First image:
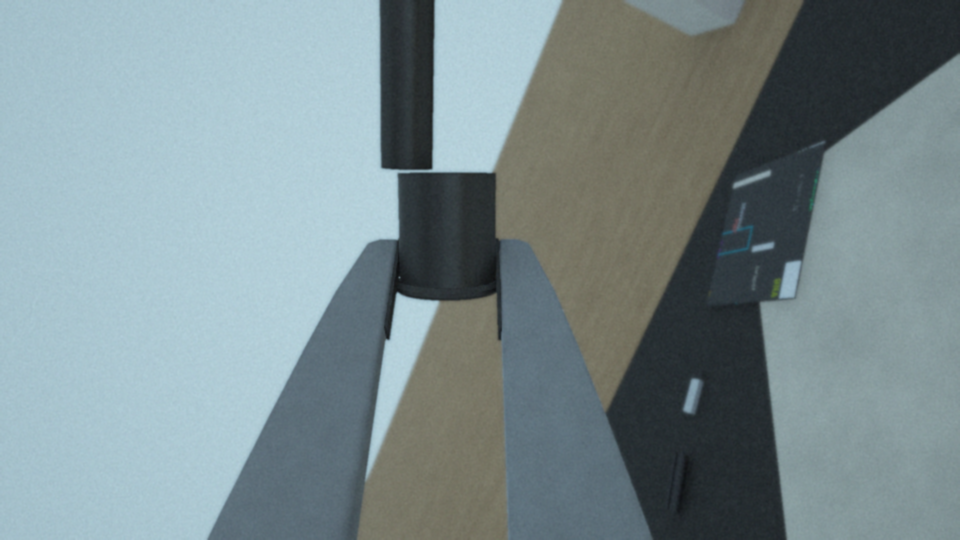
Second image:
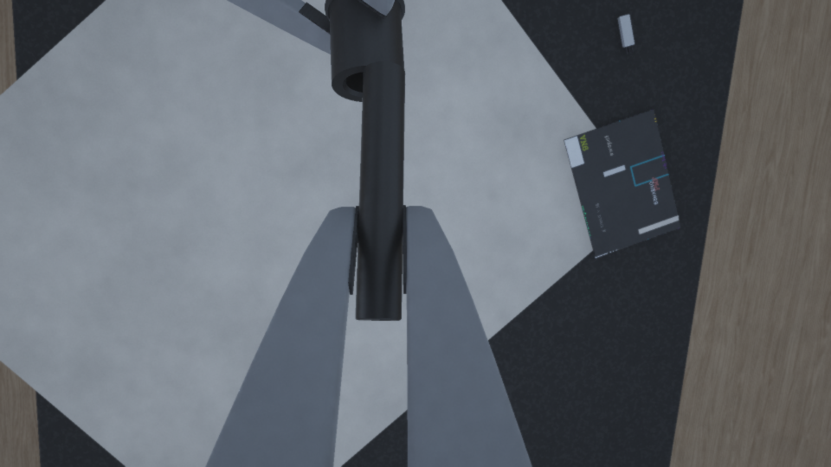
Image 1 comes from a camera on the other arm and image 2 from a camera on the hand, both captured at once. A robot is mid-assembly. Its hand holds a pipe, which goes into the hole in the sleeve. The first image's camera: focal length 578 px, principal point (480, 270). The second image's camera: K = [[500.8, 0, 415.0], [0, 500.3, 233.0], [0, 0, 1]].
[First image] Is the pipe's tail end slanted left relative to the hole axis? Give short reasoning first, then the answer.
Tip at (406, 168)
30 mm back along its center line: (407, 38)
If it were straight, that would be at (404, 40)
The difference has a component of 3.4 px right
At about 4.29 px/mm, that's 3.4 / 4.29 = 0.8 mm
Its tail end leans asin(0.8 / 30) = 2° that way, so its tip points left
Answer: no

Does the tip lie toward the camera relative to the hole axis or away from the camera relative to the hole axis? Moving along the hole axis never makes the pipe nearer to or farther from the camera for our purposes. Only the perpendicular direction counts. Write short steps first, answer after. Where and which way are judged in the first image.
The first image: tip at (406, 168), hole at (446, 172)
The second image: tip at (384, 72), hole at (368, 85)
Let g be the gap along the axis, d the offset away from the first image's camera, and s the offset to the right in the first image
s ≈ -9.7 mm
In the first image it looks 0.9 mm out along the axis: 1.0 g = 0.9
In the second image it looks 5.0 mm across the axis (right is positive): 0.99 d - 0.12 s = 5.0
Solving: g = 0.9 mm, d = 3.9 mm
Answer: away

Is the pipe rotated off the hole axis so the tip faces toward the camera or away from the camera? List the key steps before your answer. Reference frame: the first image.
If it were straight, the pipe would be seen about 90° from end-on
It's seen about 86° from end-on
Its tail end leans 90 - 86 = 4° toward the camera, so its tip points away from the camera
Answer: away

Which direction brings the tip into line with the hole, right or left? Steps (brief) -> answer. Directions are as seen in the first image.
Tip at (406, 168), hole at (446, 172)
Gap along the axis ≈ 0.9 mm
Pushed straight in, it lands at (406, 172)
Its miss has a component of 40.1 px left
Scale that way ≈ 4.13 px/mm
Offset = 40.1 / 4.13 = 9.7 mm
Answer: right
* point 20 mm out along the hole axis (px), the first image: (446, 85)
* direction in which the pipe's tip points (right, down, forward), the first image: [-0.03, 0.97, 0.23]
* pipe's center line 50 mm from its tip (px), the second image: (380, 232)
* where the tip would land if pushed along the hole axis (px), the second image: (384, 69)

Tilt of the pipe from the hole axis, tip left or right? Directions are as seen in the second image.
right

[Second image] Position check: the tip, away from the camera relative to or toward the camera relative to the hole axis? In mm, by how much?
toward, 9.1 mm

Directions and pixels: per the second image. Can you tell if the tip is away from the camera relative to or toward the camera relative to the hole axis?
toward
